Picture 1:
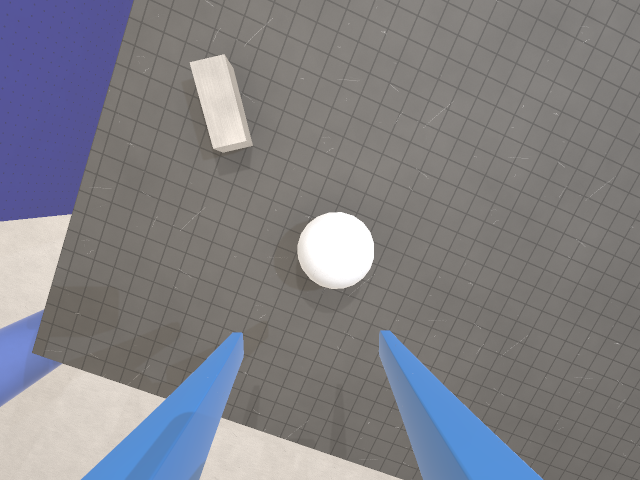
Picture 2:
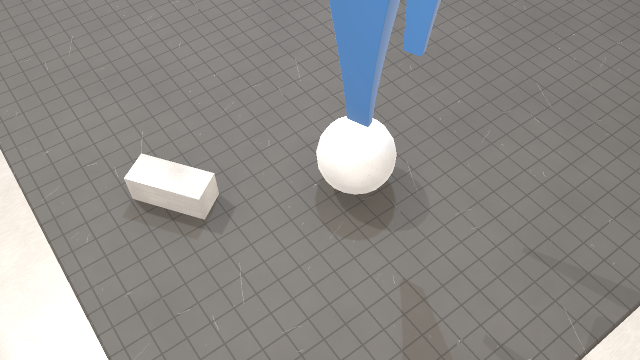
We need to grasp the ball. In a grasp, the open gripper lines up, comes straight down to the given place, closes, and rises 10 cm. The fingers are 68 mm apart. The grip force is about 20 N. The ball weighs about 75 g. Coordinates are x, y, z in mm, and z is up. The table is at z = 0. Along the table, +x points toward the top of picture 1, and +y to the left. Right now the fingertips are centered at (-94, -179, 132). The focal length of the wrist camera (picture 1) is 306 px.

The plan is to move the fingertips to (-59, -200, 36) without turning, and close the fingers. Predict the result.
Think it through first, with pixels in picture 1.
Open fingertips: (295, 241) and (380, 240)
Their height above the table: 36 mm
Way in: clear.
The fingers overlap it by 26 mm from their tips.
Width at the pads: 60 mm
Once gripped, the pads press on it about 10° from head-on.
Weight: about 75 g
Center of mass: (335, 250), 8 mm horizontally from the middle of where it's gripped
The pads can hold that.
Answer: It's held firmly, and lifts cleanly.
